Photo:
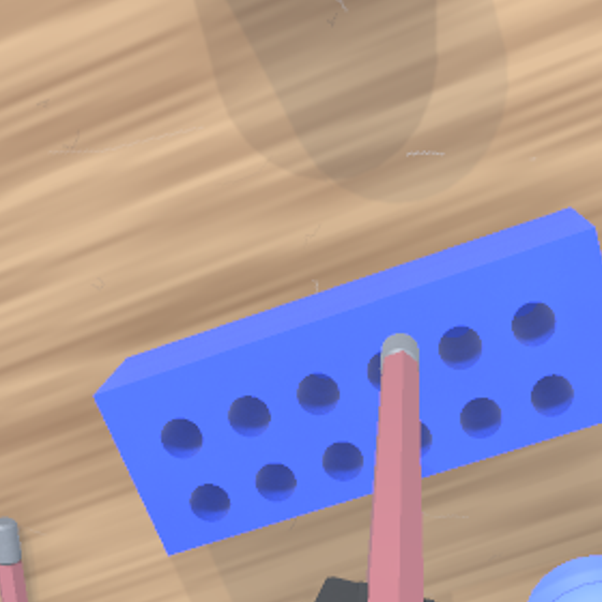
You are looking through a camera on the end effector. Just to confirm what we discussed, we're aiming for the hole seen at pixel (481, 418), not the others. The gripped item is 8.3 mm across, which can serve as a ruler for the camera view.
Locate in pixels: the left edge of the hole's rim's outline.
(459, 421)
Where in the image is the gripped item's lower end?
(400, 350)
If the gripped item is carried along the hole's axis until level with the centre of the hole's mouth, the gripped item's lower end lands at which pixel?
(399, 322)
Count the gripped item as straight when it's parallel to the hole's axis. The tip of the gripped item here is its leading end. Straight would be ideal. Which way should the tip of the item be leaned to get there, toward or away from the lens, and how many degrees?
Away from the lens, 3°
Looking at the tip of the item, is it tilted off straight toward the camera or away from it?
Toward
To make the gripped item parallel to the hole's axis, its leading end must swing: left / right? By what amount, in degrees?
1° left
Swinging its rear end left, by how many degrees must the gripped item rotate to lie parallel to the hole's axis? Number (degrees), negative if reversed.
-1
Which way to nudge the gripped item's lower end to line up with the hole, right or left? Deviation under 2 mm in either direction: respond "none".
right
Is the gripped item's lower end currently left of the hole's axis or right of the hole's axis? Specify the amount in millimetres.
16.3 mm left
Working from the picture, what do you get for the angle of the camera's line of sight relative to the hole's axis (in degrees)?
18
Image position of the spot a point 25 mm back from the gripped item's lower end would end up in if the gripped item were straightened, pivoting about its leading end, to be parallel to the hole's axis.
(401, 381)
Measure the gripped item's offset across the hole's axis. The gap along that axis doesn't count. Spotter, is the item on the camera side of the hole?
Yes
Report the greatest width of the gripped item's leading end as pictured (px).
29
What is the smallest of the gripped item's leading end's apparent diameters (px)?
28
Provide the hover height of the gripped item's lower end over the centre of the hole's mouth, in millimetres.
27.6
